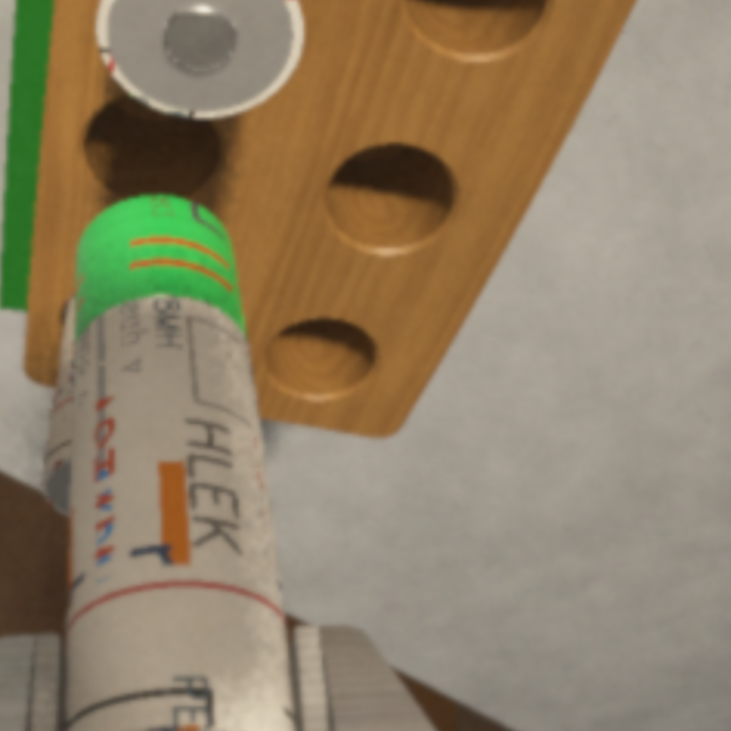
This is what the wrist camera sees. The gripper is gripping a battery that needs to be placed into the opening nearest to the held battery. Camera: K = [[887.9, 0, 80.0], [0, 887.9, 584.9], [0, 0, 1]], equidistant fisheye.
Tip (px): (154, 257)
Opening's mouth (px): (151, 153)
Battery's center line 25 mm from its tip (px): (163, 392)
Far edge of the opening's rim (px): (148, 206)
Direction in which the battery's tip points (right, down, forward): [0.01, -0.87, 0.50]
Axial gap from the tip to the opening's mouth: 3.2 cm
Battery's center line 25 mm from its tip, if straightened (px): (146, 393)
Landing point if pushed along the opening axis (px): (161, 133)
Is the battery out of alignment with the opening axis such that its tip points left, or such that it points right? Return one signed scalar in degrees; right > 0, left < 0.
-5
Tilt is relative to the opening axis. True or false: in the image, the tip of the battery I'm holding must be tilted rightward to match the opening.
True
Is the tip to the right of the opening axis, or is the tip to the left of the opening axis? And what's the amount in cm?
0.1 cm right
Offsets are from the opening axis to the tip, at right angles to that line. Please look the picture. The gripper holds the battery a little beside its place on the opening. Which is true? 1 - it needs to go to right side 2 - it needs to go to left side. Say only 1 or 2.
2
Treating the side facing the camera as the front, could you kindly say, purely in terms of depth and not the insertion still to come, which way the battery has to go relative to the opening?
Toward the back
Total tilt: 5°
